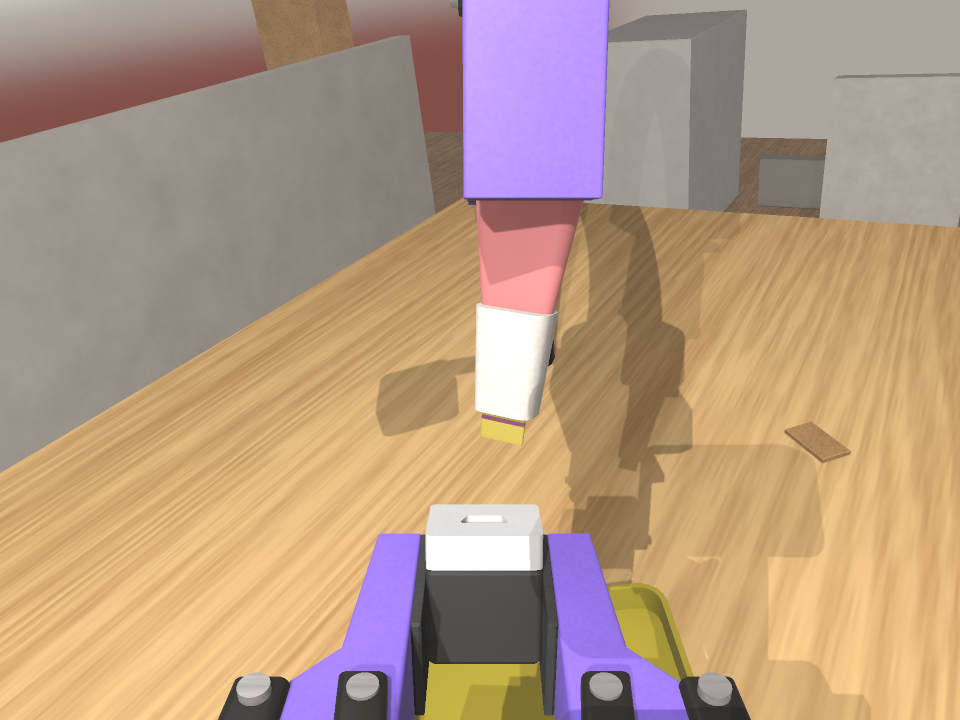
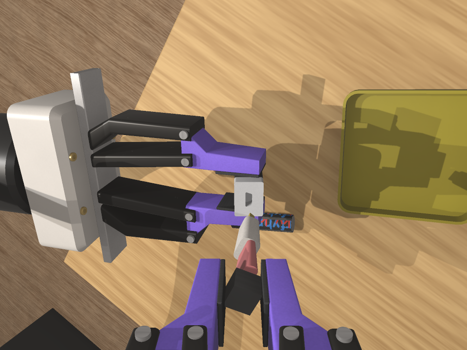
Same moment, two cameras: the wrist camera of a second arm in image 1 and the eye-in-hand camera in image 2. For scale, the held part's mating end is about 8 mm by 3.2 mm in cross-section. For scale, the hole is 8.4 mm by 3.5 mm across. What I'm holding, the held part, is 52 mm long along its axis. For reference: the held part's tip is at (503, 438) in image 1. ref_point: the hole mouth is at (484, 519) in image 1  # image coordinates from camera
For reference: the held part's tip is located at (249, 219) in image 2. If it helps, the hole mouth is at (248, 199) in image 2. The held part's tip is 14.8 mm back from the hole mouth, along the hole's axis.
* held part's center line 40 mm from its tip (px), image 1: (527, 207)
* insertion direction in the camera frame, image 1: [0.00, 0.99, 0.17]
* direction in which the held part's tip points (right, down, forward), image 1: [-0.09, 0.97, 0.24]
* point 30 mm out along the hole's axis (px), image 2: (249, 230)
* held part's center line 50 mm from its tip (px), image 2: (242, 297)
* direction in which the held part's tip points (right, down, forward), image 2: [0.08, -0.48, 0.87]
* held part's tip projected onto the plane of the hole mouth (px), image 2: (249, 205)
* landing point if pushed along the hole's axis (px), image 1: (503, 518)
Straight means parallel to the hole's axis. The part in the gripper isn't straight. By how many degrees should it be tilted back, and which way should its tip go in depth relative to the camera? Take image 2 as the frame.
5°, tip away from the camera
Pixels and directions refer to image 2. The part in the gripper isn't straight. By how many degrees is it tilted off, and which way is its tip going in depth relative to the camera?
5°, tip toward the camera
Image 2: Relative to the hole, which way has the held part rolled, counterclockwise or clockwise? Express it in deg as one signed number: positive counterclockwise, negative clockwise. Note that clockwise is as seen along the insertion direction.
-23
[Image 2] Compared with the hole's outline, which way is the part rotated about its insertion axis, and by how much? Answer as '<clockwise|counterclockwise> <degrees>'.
clockwise 23
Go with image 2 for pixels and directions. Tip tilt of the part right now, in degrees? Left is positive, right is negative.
-4°
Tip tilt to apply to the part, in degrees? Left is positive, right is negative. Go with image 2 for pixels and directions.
+4°
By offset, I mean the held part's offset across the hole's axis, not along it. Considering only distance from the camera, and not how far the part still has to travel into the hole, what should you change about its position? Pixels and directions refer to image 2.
Move it closer to the camera
